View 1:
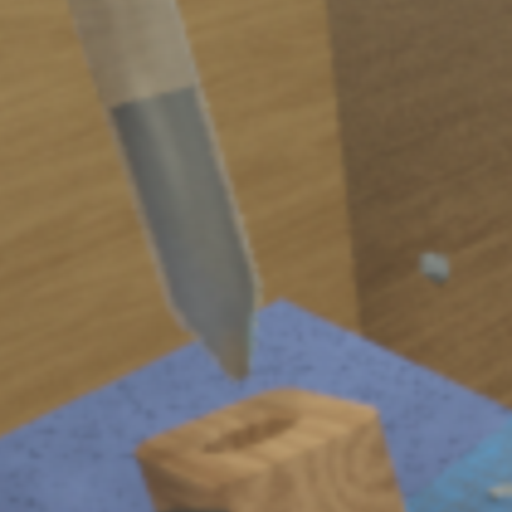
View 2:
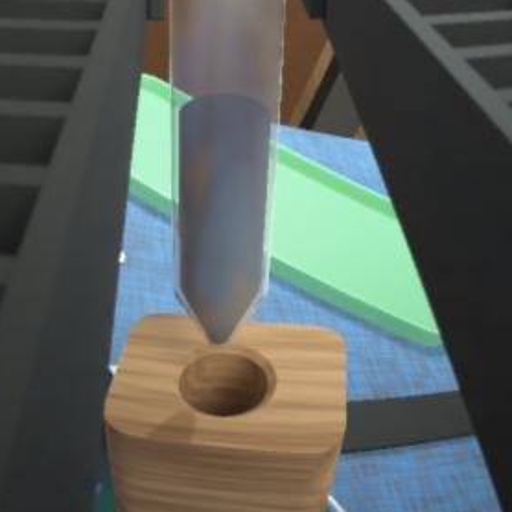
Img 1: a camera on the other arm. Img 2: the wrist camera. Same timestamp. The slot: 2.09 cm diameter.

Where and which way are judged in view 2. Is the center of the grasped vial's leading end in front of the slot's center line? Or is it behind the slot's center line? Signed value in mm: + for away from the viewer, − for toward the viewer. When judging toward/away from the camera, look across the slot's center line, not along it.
3
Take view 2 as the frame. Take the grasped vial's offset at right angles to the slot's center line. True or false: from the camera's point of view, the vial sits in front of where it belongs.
False
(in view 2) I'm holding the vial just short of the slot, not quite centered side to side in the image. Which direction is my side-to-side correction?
Rightward.
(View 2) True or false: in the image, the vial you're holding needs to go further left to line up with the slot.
False
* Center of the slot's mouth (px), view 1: [247, 430]
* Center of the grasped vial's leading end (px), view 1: [240, 377]
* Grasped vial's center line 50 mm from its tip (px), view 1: [169, 153]
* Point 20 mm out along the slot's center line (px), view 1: [220, 345]
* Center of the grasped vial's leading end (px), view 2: [218, 340]
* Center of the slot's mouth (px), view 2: [223, 379]
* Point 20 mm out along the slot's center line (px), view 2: [226, 324]
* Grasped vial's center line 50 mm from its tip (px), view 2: [223, 166]
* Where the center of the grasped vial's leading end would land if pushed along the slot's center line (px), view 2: [217, 370]
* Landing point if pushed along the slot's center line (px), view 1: [255, 424]
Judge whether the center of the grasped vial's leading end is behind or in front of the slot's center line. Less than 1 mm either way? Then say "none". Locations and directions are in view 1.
Behind
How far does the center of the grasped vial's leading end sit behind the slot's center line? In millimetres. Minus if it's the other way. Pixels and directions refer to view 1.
3
